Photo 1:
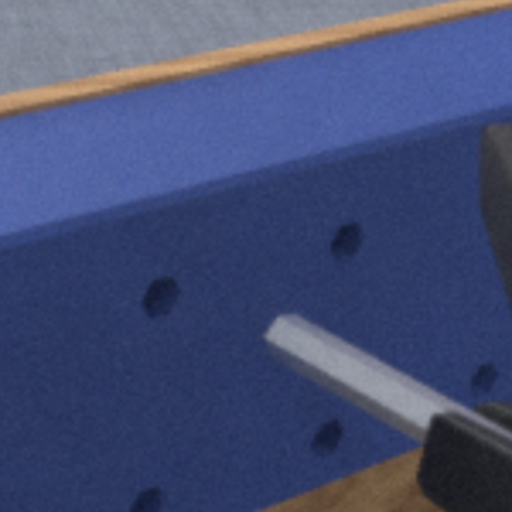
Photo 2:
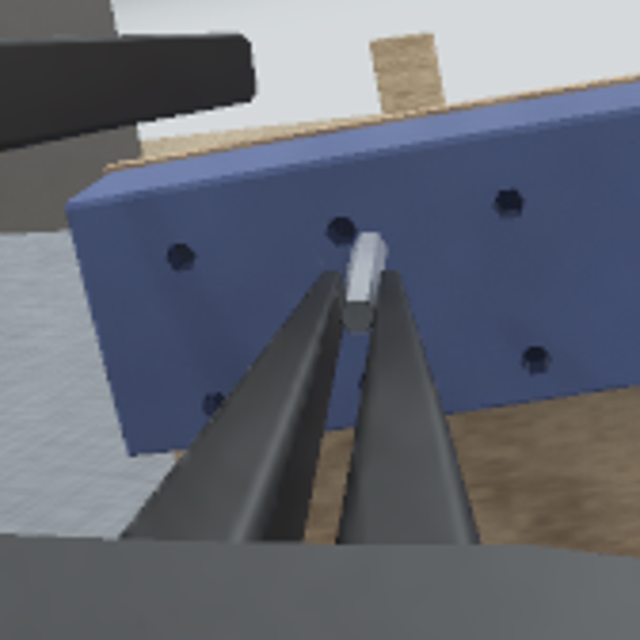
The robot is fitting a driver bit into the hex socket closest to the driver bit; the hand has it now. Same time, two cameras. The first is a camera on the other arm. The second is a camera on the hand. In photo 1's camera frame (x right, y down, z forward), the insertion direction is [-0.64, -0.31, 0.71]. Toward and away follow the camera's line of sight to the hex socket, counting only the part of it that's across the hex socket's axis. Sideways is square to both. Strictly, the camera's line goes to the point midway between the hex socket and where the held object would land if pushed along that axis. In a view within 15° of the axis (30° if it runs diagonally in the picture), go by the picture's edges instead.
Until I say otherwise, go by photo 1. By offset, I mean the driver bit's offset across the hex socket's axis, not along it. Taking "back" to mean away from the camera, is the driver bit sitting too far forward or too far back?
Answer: too far back
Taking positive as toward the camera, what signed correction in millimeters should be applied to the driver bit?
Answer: +5 mm
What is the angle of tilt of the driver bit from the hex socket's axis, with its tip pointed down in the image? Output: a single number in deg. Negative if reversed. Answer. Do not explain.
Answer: 3
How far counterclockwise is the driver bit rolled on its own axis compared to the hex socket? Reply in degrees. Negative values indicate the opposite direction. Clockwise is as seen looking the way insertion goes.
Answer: -10
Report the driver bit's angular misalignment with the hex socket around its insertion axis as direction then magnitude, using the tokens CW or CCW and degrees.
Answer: CW 10
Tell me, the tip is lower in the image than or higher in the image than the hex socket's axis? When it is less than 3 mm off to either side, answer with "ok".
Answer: higher
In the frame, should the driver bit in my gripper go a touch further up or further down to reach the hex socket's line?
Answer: down
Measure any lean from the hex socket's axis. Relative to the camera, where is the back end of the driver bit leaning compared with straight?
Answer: Away from the camera
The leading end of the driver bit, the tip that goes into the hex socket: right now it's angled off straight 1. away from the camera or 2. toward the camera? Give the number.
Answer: 2
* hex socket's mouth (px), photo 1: (161, 297)
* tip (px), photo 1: (279, 333)
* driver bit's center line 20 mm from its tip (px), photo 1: (417, 411)
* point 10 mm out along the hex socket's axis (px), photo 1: (217, 335)
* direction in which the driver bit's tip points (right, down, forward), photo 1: [-0.69, -0.30, 0.66]
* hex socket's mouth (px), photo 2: (341, 231)
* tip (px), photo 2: (370, 247)
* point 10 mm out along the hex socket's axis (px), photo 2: (333, 247)
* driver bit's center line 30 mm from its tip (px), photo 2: (359, 302)
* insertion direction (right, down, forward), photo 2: [0.07, -0.24, 0.97]
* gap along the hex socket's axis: 13 mm
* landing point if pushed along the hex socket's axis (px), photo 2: (378, 226)
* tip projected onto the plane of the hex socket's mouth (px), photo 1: (205, 286)
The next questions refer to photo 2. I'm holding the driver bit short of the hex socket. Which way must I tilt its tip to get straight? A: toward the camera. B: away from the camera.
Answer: A
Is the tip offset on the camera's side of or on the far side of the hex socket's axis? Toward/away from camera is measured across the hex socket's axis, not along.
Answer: camera's side
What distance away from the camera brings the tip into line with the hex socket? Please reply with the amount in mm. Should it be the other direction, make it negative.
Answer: 3
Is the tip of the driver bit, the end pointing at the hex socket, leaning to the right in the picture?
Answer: No
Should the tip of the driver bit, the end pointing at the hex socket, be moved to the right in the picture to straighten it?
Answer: Yes
